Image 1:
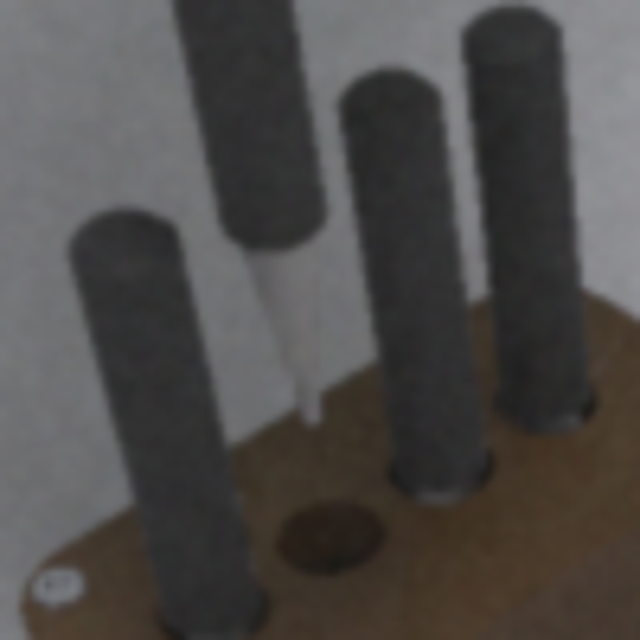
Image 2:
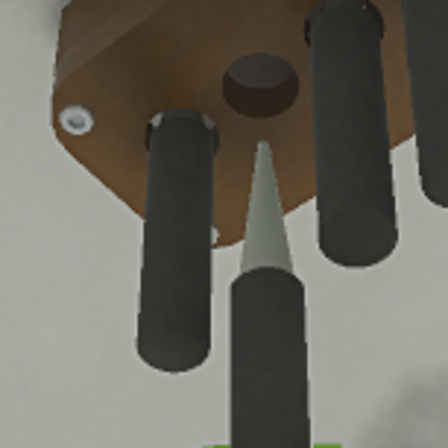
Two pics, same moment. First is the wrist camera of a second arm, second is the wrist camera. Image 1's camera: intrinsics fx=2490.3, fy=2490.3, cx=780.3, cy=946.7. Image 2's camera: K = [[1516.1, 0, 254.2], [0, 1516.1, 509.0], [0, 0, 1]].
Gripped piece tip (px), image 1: (312, 418)
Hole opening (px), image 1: (330, 537)
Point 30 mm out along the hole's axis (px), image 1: (280, 275)
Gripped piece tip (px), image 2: (263, 145)
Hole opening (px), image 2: (260, 86)
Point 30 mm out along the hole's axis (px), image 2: (261, 235)
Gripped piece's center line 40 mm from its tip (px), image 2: (269, 399)
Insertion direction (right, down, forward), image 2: [0.00, -0.78, 0.62]
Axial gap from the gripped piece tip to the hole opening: 14 mm
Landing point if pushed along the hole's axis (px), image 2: (262, 80)
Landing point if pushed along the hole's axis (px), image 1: (334, 531)
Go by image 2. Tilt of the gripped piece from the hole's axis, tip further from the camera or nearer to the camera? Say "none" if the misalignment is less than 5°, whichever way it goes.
Nearer
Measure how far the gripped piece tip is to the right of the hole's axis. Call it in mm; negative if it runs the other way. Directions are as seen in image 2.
0
